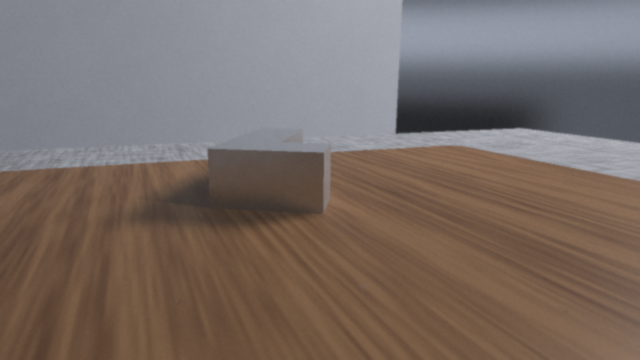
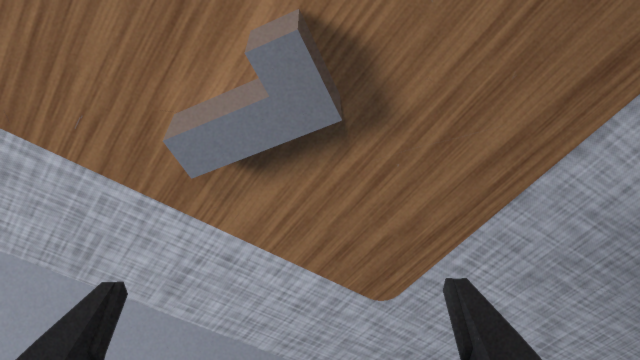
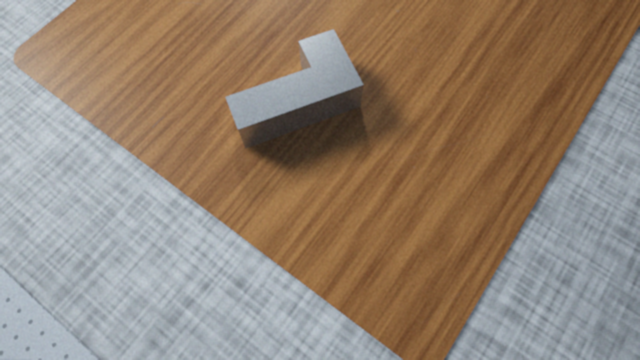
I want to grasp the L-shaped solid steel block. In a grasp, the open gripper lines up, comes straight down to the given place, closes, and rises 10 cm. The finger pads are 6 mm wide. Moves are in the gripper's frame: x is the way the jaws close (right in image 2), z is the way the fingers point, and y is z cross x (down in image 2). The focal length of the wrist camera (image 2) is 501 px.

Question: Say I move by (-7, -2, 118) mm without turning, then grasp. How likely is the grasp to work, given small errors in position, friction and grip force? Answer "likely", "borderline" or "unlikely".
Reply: borderline

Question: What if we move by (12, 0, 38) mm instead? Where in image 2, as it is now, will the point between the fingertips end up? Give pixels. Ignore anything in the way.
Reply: (324, 200)

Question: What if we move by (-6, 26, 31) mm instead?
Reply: (276, 265)

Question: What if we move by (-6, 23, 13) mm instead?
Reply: (272, 300)

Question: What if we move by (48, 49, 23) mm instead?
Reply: (418, 321)

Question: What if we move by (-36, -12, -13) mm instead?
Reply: (137, 295)

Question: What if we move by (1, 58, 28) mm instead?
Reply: (297, 326)
